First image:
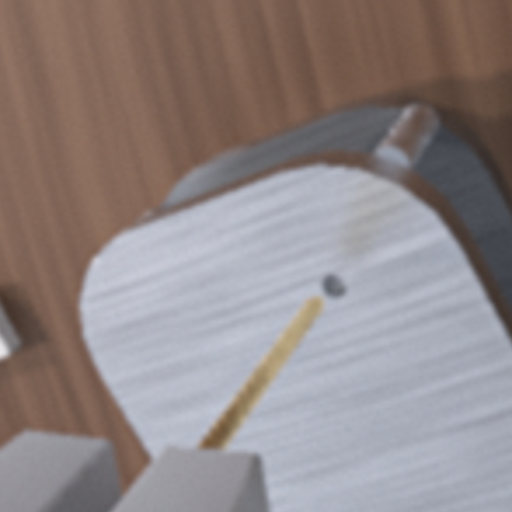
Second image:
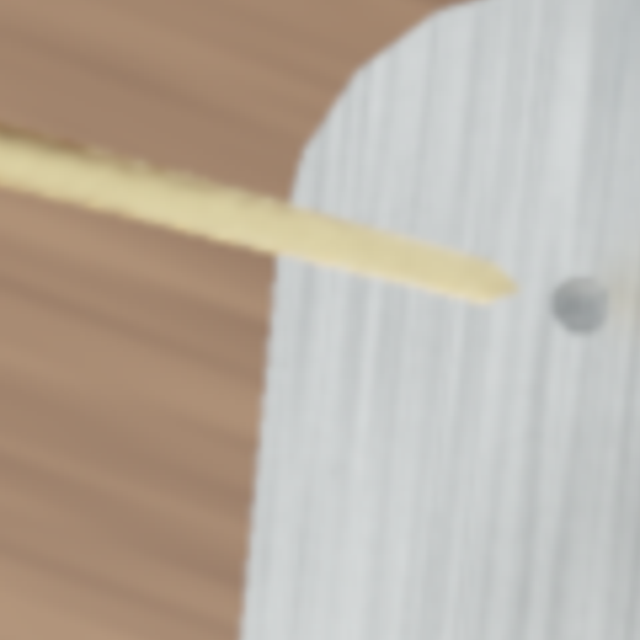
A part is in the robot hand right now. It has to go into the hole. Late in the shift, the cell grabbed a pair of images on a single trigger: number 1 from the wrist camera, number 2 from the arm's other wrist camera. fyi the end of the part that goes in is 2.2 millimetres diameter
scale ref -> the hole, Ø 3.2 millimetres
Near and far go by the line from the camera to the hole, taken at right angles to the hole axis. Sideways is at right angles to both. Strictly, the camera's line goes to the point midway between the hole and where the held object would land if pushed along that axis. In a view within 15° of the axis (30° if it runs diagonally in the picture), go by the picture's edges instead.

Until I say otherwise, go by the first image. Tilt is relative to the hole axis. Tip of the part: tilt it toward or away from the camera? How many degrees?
Toward, 6°
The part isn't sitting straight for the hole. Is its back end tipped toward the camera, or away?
Toward
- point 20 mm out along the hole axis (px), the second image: (402, 291)
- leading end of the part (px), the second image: (517, 289)
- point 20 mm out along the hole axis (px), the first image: (287, 360)
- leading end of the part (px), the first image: (321, 296)
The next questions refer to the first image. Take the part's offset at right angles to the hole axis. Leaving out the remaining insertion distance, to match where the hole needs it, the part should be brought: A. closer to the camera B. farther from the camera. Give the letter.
B
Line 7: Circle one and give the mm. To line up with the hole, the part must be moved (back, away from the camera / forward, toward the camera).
Back, away from the camera, 1 mm
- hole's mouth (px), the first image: (334, 286)
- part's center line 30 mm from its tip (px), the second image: (129, 187)
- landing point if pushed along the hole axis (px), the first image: (333, 278)
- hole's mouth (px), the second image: (581, 305)
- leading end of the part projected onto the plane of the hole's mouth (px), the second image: (561, 293)
